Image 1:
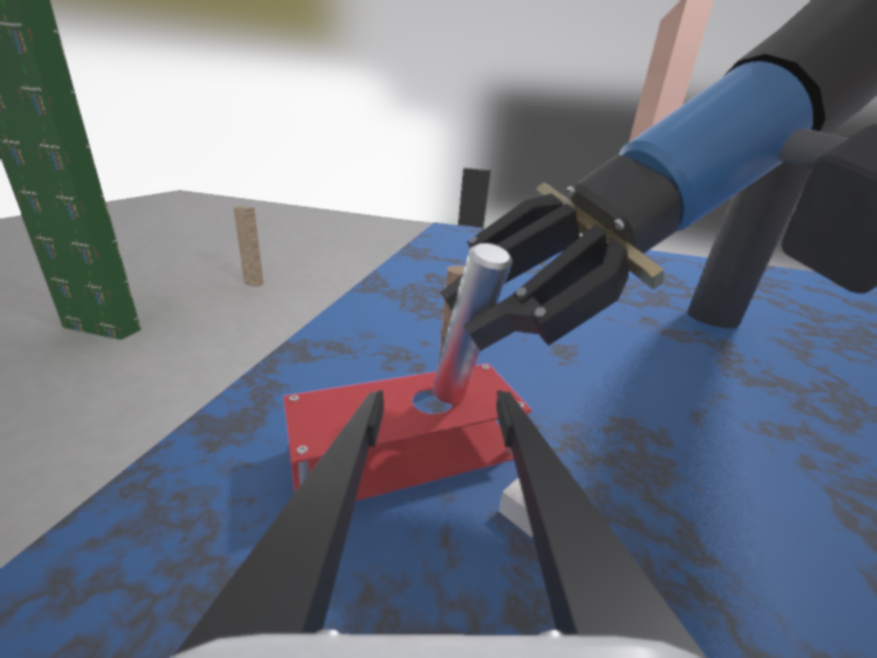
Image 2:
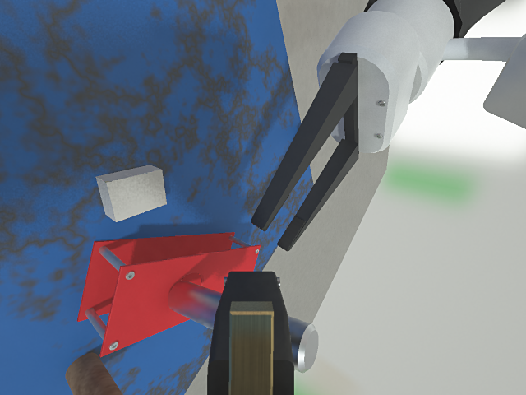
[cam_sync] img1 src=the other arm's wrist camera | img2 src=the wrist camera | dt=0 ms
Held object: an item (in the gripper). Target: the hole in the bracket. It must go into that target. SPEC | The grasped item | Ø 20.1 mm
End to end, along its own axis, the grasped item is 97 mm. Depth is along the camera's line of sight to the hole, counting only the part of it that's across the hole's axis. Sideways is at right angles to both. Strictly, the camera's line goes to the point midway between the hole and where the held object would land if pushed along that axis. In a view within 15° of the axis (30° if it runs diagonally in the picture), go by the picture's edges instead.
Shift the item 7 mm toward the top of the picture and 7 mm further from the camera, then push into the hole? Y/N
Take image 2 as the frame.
No. Swing the item's tail end 11° toward the bottom of the picture and 10° further from the camera, pivoting on its tip. Then make that move, and push it straight in.
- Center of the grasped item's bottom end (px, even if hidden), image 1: (448, 393)
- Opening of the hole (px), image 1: (432, 399)
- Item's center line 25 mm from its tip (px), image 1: (457, 364)
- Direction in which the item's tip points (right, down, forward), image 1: [-0.19, 0.75, 0.63]
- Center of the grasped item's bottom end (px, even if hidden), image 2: (179, 295)
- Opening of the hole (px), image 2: (189, 288)
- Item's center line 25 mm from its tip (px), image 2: (203, 305)
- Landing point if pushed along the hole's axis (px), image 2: (177, 293)
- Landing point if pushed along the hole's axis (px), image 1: (447, 396)
